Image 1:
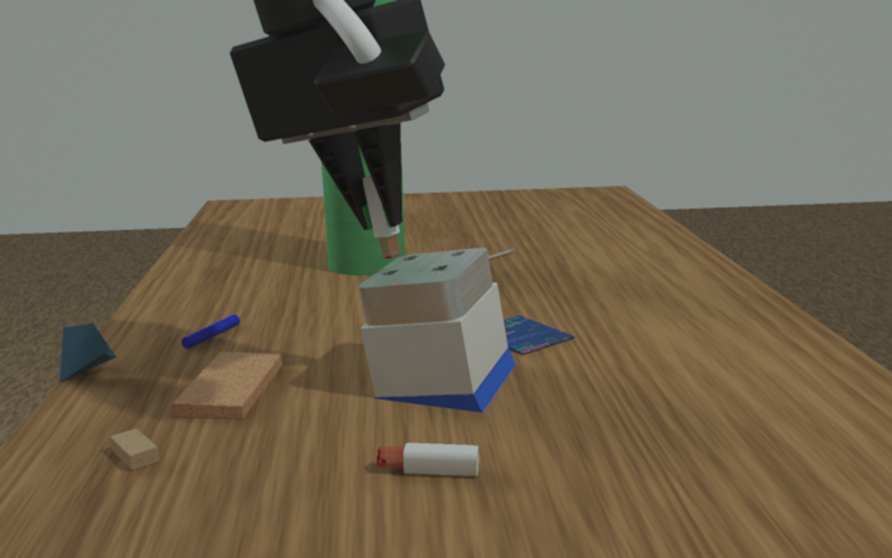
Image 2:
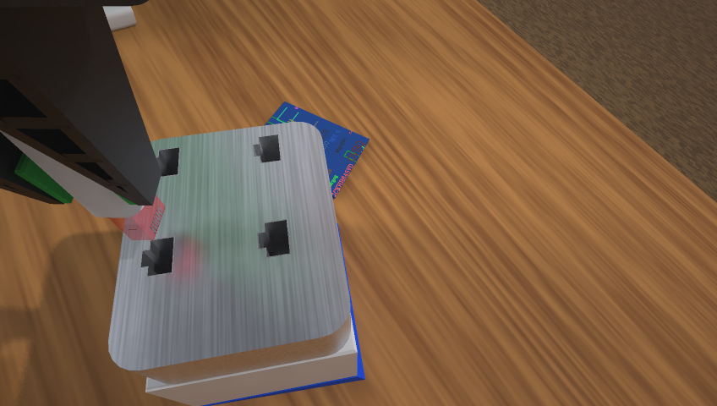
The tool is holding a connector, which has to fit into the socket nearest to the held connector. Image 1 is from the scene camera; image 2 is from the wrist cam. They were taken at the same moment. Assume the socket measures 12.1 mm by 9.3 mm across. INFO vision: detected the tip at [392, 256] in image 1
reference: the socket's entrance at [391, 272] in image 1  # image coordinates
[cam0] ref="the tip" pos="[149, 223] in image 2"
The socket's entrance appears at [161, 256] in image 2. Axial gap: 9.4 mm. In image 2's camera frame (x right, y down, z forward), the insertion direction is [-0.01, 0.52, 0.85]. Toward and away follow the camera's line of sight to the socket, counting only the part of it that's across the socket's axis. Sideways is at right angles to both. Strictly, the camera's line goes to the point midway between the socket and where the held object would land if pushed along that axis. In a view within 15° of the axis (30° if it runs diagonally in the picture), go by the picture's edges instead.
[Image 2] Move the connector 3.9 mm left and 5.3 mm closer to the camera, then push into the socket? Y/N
No. Tilt the connector's back end 2° closer to the camera, pivoting on its tip. Roll it 12° counterclockwise, as seen from its back end. Then make that move, and guide it straight in.
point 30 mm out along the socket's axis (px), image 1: [382, 229]
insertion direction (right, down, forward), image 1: [0.17, 0.96, 0.24]
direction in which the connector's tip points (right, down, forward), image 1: [0.19, 0.96, 0.20]
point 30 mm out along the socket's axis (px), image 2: [111, 206]
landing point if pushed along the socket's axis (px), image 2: [162, 237]
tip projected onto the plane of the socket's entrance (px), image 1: [394, 270]
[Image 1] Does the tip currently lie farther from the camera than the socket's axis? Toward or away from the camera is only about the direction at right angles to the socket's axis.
yes
